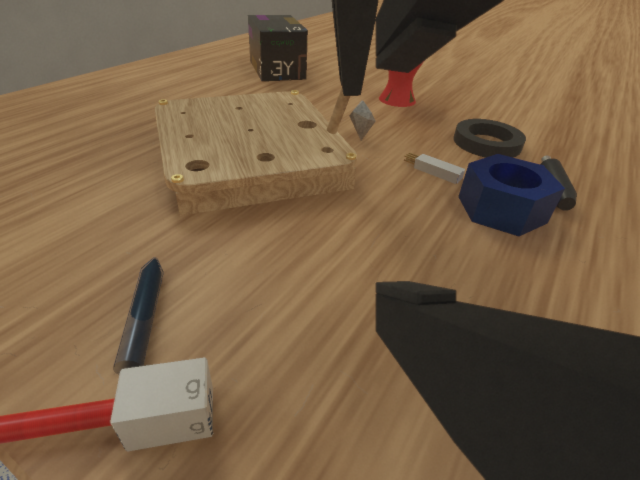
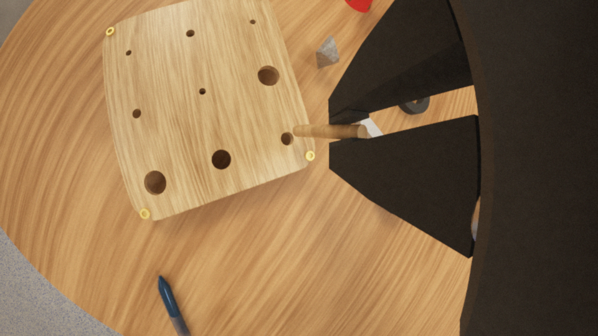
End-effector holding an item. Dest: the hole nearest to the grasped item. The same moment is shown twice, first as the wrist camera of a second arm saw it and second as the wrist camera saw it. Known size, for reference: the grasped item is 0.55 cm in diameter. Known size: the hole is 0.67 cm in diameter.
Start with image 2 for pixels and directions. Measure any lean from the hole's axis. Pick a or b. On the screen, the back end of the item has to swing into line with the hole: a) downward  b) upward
b

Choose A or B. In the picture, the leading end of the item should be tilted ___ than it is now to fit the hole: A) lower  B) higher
A

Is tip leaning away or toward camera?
toward

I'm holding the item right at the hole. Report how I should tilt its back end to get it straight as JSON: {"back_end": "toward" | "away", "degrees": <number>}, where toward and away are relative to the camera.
{"back_end": "toward", "degrees": 11}

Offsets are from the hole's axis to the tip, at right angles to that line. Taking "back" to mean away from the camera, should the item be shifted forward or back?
forward

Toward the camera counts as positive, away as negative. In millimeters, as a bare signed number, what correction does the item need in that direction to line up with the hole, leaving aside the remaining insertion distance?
3

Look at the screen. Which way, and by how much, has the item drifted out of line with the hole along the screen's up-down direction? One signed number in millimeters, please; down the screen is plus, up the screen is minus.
-2 mm
